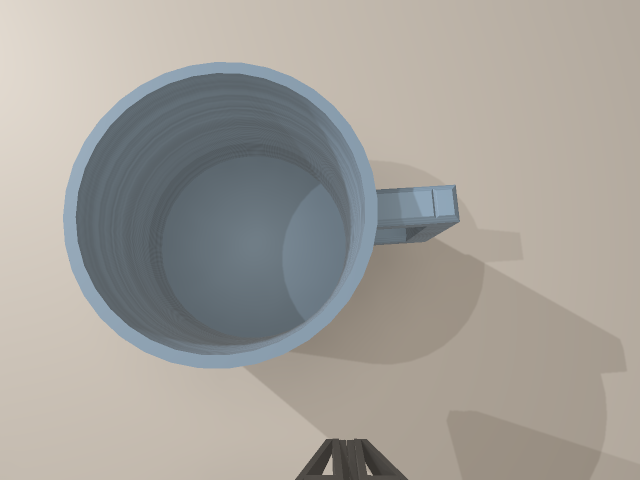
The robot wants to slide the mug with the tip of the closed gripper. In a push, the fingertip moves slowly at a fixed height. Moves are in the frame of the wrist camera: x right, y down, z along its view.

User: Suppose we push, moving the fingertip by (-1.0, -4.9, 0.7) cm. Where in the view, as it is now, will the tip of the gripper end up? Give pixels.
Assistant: (310, 263)

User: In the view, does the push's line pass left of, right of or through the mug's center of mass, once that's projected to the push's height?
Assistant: Right of it

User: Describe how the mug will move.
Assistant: It slides, and turns counterclockwise by about 10° (seen from above).

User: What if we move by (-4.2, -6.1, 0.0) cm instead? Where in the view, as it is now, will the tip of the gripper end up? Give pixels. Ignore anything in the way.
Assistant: (193, 220)

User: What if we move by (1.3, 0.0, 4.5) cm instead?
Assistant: (374, 390)

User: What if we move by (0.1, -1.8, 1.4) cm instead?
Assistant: (347, 366)

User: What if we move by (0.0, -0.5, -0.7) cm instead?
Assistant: (347, 437)

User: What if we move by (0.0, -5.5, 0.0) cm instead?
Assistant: (346, 244)
